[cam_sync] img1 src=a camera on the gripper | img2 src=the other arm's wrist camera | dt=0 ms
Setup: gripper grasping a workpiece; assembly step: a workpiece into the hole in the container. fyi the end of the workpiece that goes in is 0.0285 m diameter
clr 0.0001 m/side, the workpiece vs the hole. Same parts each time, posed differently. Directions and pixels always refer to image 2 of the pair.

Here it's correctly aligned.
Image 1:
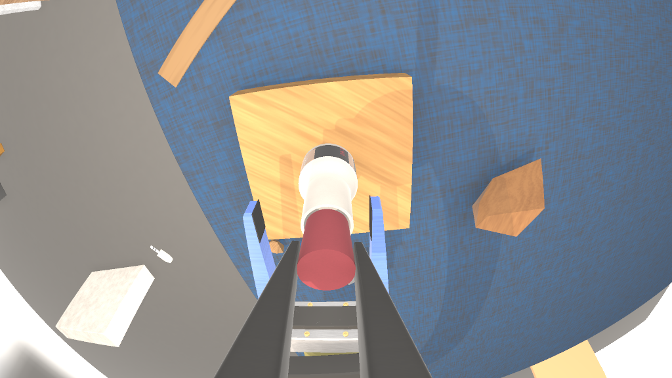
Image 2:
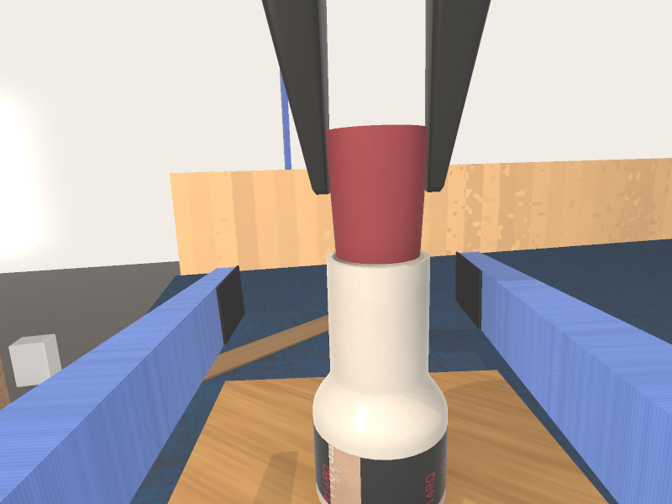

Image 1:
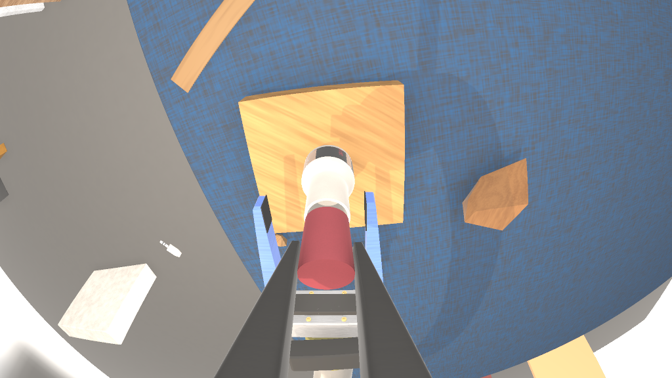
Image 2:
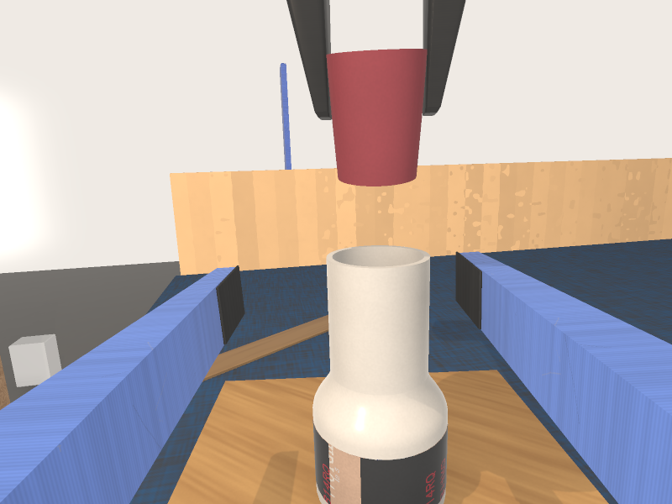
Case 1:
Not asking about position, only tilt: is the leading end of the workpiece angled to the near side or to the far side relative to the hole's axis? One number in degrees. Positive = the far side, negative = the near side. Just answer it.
12

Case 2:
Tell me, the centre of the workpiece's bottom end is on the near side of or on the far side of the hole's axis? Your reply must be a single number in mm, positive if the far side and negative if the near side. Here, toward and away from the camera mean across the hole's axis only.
14.2

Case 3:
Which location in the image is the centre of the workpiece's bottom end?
[376, 176]

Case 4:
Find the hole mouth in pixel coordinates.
[377, 255]
